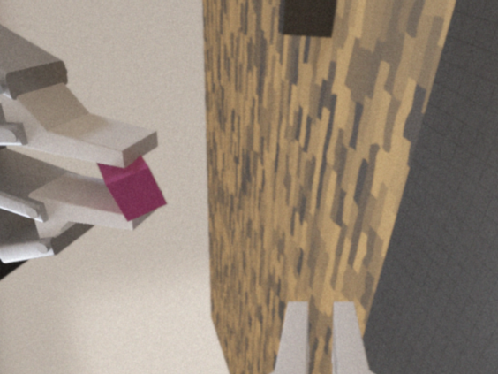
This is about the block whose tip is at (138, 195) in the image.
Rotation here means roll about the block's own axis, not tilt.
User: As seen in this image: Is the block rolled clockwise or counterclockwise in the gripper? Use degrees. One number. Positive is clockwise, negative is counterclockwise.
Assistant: -19
